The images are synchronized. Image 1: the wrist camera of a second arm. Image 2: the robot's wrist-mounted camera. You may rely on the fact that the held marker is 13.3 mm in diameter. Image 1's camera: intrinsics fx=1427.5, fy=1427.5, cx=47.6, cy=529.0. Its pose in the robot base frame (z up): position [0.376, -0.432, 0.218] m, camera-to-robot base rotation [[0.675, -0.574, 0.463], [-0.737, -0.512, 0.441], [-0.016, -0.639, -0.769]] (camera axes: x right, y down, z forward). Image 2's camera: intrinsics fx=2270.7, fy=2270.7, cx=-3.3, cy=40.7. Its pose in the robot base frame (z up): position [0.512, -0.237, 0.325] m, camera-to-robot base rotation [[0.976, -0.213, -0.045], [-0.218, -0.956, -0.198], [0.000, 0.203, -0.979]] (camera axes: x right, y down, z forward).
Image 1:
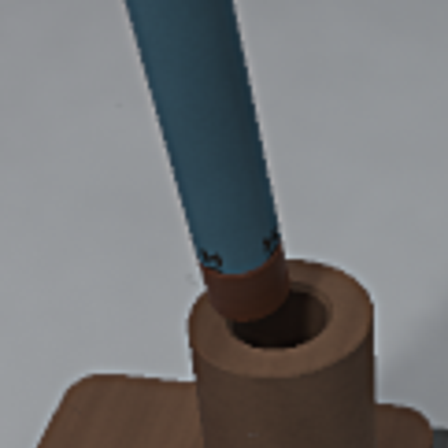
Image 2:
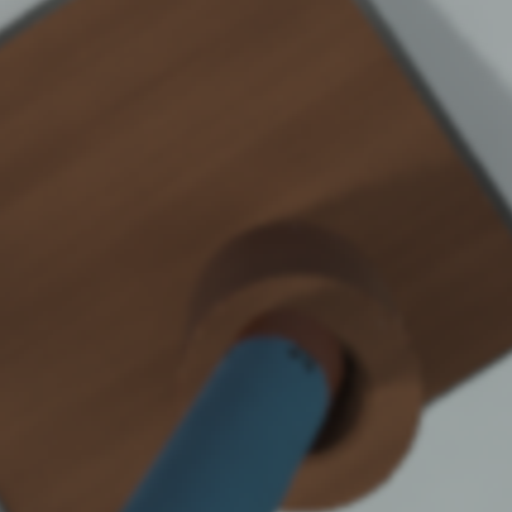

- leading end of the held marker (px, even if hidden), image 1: (249, 292)
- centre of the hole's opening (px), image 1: (279, 314)
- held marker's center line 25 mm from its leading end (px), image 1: (223, 183)
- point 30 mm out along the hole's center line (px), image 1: (265, 152)
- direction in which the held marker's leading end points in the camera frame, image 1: [0.27, 0.50, 0.82]
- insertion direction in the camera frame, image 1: [0.18, 0.68, 0.71]
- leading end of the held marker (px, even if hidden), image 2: (288, 359)
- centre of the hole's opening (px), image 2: (300, 395)
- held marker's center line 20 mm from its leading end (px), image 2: (258, 412)
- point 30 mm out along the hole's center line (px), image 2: (309, 454)
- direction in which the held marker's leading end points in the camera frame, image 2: [0.29, -0.17, 0.94]
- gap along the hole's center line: 3 mm
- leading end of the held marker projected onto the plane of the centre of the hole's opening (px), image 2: (288, 354)
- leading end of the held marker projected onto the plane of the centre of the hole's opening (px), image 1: (251, 306)

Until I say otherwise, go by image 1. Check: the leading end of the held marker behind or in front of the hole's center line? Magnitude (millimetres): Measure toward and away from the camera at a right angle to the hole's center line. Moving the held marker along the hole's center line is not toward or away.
behind, 3 mm

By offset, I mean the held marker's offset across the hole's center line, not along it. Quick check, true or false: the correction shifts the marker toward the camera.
True

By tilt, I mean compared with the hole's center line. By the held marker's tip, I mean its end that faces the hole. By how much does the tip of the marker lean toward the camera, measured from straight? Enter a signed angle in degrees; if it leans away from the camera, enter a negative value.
-12°

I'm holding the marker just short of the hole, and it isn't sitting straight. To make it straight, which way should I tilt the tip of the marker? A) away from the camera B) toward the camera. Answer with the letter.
B

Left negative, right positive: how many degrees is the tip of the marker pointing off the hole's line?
5°

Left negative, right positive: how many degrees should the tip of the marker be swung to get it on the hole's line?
-5°
